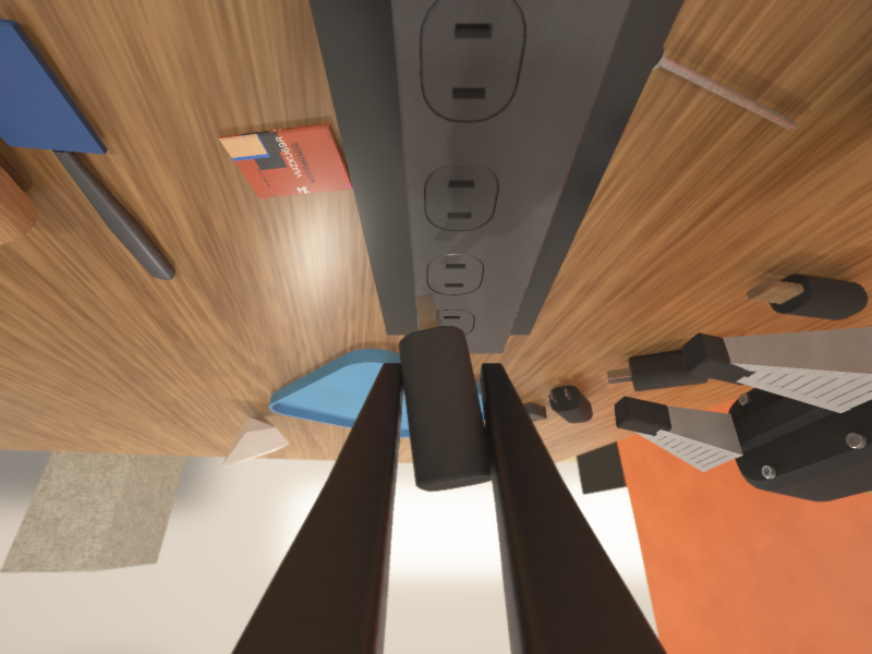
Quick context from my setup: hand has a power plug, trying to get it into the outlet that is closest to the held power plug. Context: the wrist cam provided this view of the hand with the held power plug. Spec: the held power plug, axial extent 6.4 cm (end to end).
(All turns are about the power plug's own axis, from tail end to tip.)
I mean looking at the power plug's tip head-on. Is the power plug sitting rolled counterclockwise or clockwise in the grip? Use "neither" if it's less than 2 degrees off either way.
clockwise
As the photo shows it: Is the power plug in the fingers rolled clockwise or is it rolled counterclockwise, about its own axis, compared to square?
counterclockwise
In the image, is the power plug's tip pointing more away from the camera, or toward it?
away
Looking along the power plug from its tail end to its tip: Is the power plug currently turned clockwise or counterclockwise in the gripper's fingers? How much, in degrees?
11 degrees counterclockwise
